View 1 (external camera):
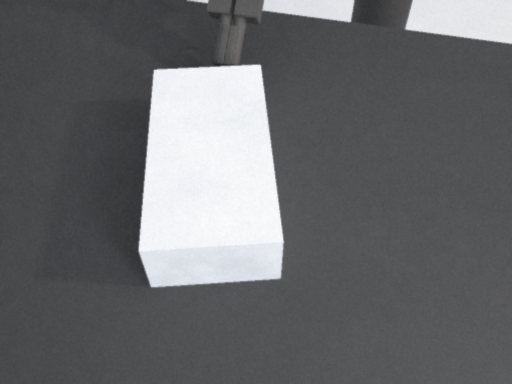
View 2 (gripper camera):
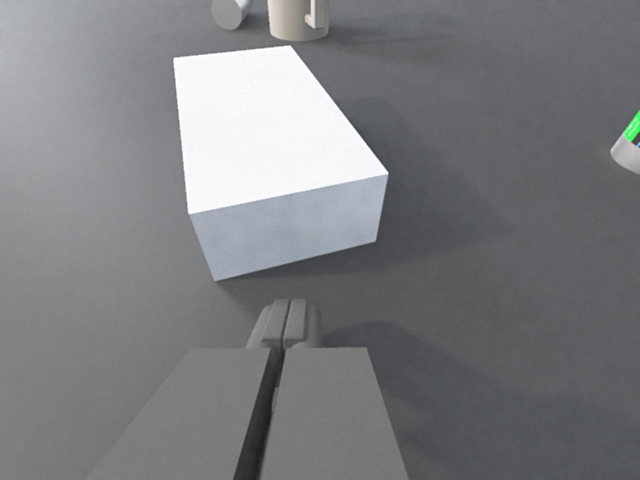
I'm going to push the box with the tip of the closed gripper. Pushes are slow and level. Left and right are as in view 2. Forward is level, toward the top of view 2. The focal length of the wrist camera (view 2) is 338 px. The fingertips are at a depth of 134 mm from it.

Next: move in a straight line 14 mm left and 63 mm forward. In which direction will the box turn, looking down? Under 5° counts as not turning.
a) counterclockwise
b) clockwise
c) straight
c

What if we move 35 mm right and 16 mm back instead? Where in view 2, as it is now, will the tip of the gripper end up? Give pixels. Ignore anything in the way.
[384, 357]

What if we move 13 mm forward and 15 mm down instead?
[295, 308]

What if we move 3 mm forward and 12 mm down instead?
[293, 325]

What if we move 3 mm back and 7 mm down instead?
[292, 332]
